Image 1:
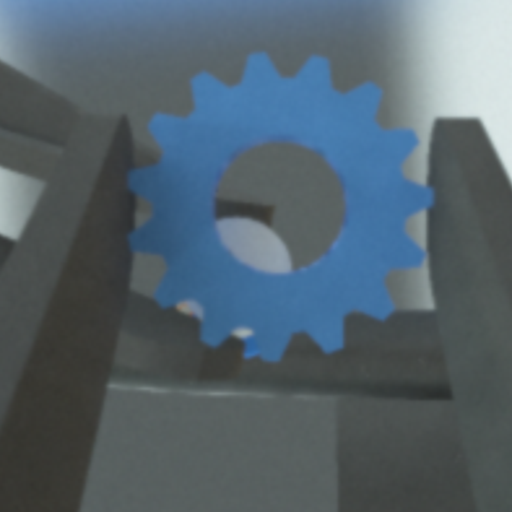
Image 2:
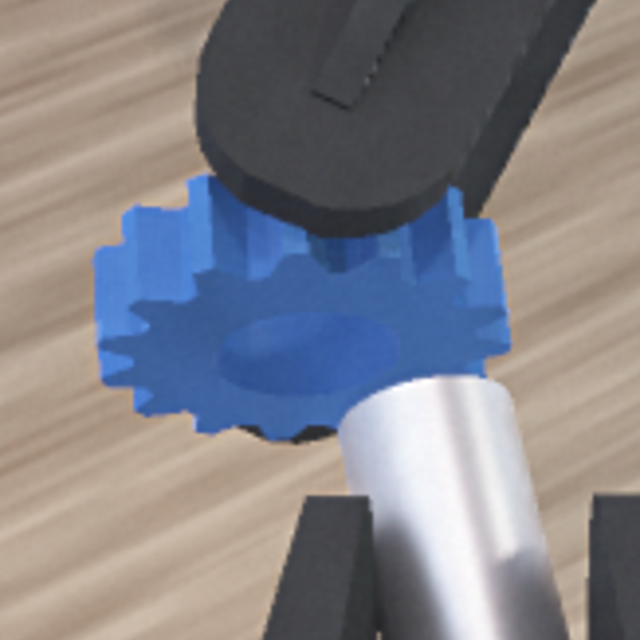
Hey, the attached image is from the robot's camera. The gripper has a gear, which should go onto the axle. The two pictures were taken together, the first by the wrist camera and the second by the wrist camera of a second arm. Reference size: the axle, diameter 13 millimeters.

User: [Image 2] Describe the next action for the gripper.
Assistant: Tilt the gear's back end 5 degrees left, pivoting on its leading end. Move the gear 0.8 cm right and 0.3 cm toward the camera. Then slide it straight on.
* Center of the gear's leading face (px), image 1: [279, 206]
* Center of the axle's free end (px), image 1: [235, 273]
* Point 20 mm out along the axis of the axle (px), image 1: [235, 260]
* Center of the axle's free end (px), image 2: [425, 417]
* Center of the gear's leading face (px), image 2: [308, 356]
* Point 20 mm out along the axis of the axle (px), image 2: [375, 191]
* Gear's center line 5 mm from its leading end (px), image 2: [303, 298]
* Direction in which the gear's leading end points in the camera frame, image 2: [0.13, 0.92, -0.38]
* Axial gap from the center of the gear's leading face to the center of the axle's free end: 0.9 cm
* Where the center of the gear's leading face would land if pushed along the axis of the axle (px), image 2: [327, 455]
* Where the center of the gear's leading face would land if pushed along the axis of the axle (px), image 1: [277, 215]
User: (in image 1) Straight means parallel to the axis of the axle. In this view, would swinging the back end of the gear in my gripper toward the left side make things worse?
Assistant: Yes
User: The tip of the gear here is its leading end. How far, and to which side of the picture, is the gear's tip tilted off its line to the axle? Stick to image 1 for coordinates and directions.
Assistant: 2° to the right
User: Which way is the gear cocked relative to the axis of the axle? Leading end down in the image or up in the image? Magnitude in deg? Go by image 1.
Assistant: 5 degrees up
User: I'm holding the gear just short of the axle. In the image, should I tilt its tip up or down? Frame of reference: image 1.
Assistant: Down
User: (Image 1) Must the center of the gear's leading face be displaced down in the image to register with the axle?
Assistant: Yes
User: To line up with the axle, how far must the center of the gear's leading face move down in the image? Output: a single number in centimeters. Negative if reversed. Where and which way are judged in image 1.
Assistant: 0.7
